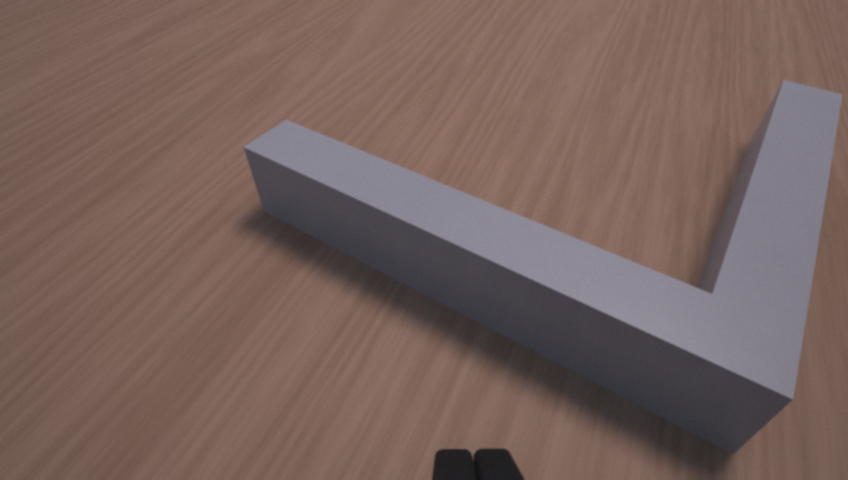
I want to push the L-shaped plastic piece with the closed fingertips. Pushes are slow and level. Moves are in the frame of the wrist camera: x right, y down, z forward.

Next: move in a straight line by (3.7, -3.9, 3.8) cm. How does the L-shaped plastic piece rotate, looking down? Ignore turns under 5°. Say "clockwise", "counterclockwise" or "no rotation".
no rotation

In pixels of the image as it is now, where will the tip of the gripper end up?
(588, 276)

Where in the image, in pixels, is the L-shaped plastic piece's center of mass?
(607, 233)

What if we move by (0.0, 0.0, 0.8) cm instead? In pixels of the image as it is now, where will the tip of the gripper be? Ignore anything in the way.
(469, 460)
